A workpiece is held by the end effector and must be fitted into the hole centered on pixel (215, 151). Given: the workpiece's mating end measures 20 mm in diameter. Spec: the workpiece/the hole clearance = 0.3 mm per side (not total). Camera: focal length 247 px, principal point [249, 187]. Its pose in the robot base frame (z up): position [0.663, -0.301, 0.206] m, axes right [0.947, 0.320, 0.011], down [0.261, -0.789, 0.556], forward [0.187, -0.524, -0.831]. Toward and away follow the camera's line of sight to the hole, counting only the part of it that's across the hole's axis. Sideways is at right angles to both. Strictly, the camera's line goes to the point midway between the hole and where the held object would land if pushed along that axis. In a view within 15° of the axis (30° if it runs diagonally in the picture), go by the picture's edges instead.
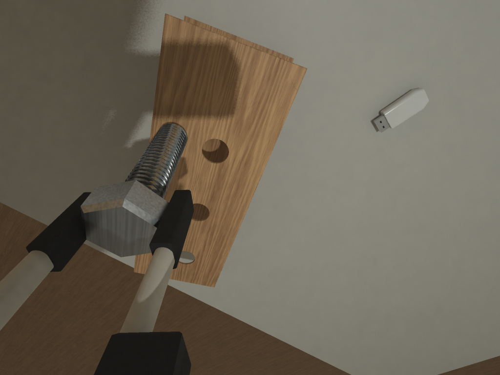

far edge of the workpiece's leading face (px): [169, 146]
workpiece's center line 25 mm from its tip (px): [163, 154]
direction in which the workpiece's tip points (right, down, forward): [-0.01, -0.61, 0.79]
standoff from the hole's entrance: 8.9 mm
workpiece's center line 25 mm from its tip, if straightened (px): [163, 151]
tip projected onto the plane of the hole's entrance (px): [176, 131]

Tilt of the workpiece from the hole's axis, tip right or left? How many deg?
2° left

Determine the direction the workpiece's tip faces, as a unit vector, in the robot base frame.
[-0.02, 0.06, -1.00]

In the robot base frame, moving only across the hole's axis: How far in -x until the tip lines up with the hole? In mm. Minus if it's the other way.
-30.4

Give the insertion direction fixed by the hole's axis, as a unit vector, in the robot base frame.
[0.00, 0.00, -1.00]

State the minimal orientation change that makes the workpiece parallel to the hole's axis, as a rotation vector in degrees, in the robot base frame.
[-4, -1, 0]

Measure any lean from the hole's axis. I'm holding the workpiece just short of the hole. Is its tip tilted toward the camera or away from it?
Toward the camera.

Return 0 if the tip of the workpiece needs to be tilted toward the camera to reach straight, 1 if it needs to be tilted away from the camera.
1

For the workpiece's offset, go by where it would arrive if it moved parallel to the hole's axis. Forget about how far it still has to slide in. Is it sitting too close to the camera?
Yes

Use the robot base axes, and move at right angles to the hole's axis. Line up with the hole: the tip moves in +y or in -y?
-y
